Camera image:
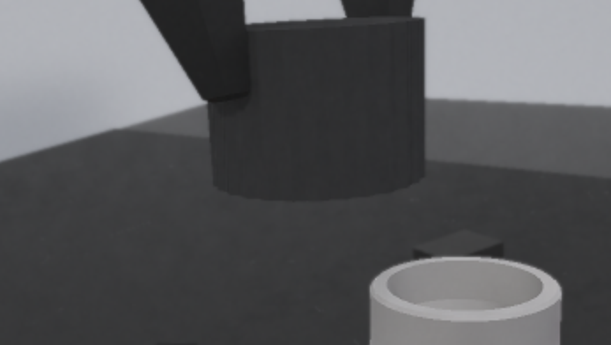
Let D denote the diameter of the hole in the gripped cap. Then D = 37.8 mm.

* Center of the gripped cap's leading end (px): x=318, y=176
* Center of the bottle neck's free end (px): x=463, y=283
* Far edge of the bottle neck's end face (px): x=456, y=256
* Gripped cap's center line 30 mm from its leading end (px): x=312, y=25
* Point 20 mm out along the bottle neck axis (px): x=464, y=184
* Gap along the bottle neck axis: 20.7 mm
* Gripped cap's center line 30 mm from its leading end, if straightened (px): x=312, y=25
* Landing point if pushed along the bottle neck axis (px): x=322, y=271
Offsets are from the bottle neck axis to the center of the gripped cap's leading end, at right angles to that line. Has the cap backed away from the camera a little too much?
Yes
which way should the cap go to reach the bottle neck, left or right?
right
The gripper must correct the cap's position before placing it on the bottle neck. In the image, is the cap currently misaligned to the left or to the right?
To the left
